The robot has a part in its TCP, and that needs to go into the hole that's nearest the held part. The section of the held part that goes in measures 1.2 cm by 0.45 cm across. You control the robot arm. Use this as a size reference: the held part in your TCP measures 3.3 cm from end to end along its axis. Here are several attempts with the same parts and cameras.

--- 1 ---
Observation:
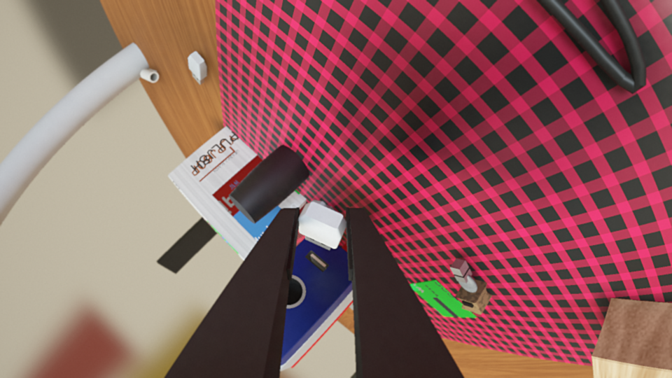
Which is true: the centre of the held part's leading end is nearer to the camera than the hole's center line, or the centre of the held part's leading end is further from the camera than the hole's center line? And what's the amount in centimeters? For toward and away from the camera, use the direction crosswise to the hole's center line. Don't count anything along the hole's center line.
0.23 cm further

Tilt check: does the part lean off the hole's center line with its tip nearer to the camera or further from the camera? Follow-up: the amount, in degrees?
6° further

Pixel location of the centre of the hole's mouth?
(316,261)

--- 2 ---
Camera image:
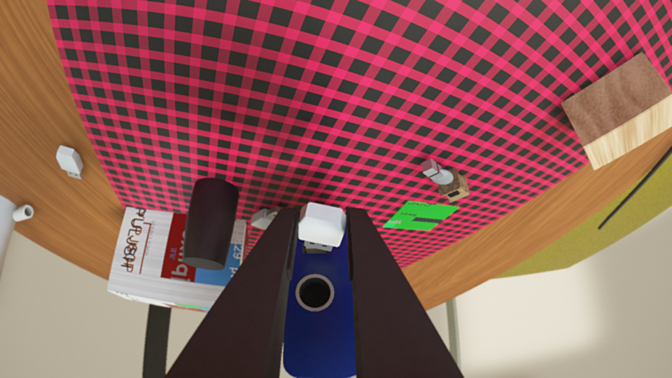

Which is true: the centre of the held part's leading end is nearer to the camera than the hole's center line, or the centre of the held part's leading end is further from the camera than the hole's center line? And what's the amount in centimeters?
0.19 cm nearer

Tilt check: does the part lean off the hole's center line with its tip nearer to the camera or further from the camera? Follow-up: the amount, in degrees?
1° further

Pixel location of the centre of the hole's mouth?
(315,248)

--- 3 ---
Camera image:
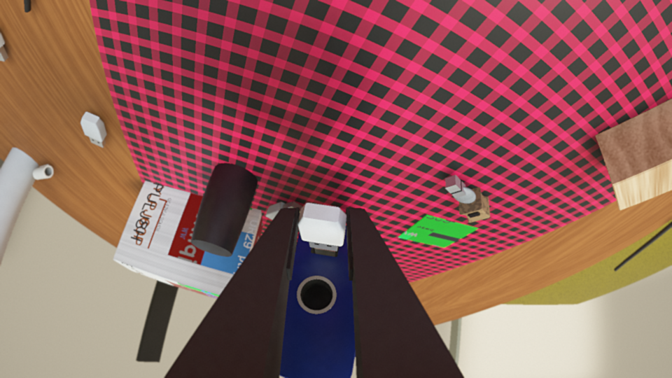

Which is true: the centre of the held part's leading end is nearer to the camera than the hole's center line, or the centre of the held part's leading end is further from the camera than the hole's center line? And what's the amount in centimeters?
0.00 cm

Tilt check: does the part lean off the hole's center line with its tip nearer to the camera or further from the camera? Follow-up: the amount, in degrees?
0°

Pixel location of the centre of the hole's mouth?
(324,250)

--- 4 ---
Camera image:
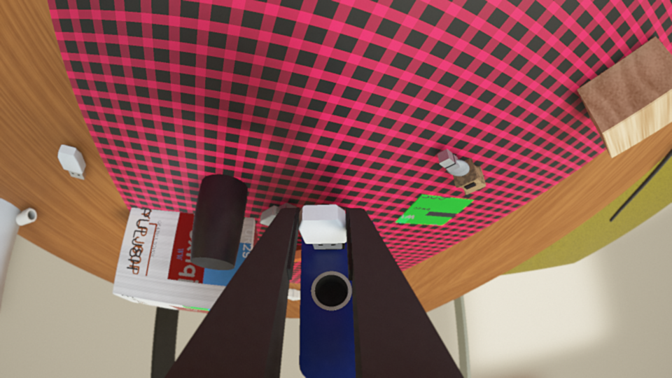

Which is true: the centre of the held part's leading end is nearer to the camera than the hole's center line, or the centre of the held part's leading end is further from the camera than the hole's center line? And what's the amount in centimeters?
0.11 cm nearer

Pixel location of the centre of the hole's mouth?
(331,244)
